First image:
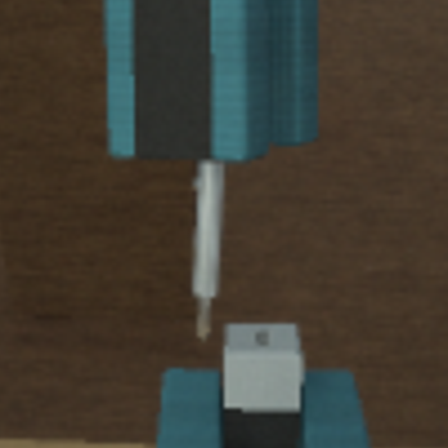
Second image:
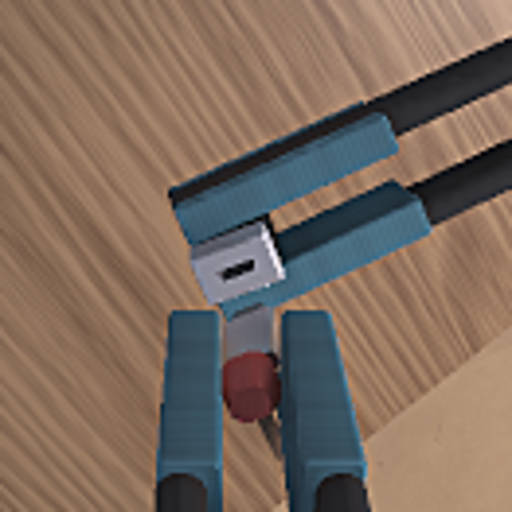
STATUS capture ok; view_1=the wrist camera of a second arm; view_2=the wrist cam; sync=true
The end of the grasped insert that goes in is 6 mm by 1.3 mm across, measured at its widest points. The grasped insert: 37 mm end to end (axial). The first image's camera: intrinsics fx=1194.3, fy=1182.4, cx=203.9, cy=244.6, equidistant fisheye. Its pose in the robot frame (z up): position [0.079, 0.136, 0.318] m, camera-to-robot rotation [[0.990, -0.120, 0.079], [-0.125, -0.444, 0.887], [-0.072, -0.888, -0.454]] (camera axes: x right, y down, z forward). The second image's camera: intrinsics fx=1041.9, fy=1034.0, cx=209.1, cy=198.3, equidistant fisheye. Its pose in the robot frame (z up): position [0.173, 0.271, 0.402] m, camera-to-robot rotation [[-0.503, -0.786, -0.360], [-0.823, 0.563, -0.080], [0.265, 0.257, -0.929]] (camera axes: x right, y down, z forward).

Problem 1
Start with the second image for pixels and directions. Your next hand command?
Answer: Swing the grasped insert's back end 2 deg further from the camera, pivoting on its tip. Move the grasped insert 1.8 mm to the left and 7.2 mm nearer to the camera. Then slide it straight in.
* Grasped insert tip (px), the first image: (202, 333)
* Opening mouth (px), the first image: (262, 337)
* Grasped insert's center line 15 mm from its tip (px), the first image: (209, 215)
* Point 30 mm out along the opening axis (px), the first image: (268, 94)
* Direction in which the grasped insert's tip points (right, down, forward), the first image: [-0.06, 0.98, 0.20]
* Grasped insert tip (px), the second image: (248, 309)
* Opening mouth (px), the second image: (236, 270)
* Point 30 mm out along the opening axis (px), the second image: (238, 346)
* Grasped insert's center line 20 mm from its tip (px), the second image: (249, 355)
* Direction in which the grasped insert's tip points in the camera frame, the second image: [0.03, -0.26, 0.97]
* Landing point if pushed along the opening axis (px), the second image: (248, 309)
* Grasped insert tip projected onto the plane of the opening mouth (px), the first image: (202, 334)

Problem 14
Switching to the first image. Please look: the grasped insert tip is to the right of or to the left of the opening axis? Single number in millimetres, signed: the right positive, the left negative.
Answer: -7.4

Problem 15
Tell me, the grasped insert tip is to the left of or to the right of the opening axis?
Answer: Left
